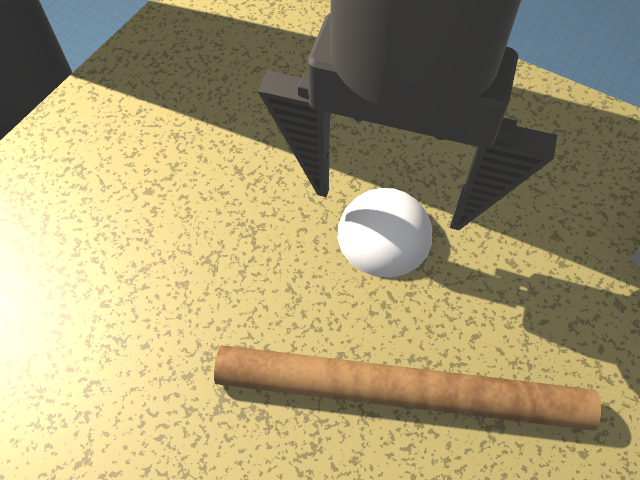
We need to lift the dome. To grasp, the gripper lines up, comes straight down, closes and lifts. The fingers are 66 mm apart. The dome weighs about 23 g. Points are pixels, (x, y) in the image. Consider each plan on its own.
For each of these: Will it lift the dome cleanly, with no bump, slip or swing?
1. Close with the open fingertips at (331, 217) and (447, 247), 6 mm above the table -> Yes
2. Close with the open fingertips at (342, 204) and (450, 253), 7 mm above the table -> Yes
